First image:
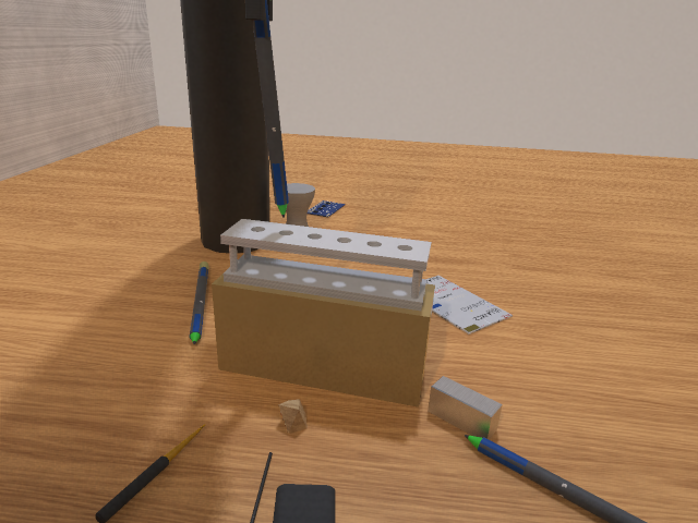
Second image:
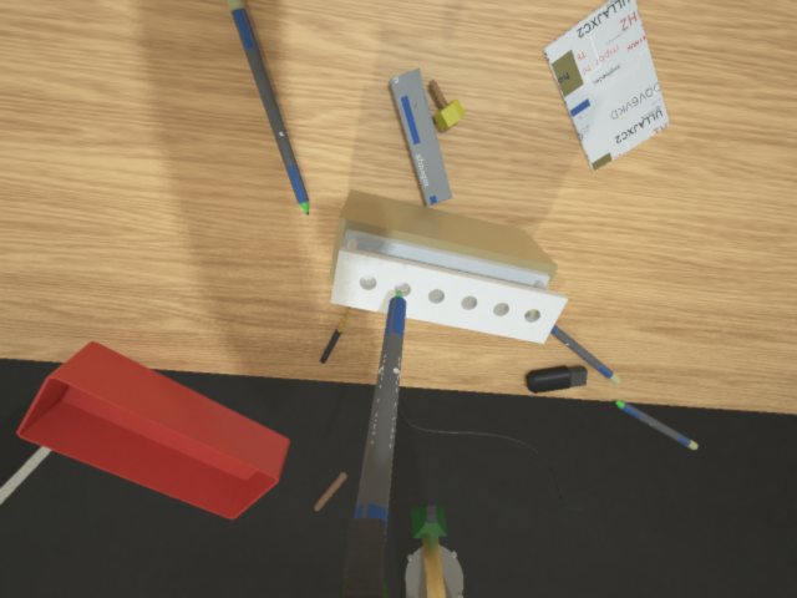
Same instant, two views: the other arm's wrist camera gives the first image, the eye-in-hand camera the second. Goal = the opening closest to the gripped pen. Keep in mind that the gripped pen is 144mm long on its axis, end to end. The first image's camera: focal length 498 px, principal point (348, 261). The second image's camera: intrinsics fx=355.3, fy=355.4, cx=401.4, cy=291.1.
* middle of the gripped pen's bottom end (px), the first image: (283, 217)
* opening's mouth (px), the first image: (286, 232)
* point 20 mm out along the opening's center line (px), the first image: (285, 204)
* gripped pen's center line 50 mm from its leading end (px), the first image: (275, 143)
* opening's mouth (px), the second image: (402, 289)
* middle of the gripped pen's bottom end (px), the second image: (399, 291)
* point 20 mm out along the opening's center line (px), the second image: (403, 308)
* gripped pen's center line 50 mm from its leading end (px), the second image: (390, 358)
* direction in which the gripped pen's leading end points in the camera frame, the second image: [0.07, -0.56, 0.82]
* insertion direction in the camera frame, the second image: [-0.02, -0.50, 0.87]
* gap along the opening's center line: 9.1 mm
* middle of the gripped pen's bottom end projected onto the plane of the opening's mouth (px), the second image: (399, 283)
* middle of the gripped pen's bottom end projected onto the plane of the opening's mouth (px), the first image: (283, 230)

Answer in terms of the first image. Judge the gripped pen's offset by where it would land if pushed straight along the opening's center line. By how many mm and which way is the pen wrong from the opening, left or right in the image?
1.5 mm left

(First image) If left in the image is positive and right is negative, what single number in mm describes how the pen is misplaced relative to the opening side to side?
+1.5 mm

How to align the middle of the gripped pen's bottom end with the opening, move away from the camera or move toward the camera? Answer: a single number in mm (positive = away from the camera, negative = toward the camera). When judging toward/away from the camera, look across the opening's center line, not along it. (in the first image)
-4.2

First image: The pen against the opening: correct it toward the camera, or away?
toward the camera

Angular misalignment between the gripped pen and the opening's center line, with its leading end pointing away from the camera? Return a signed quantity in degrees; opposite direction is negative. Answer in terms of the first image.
4
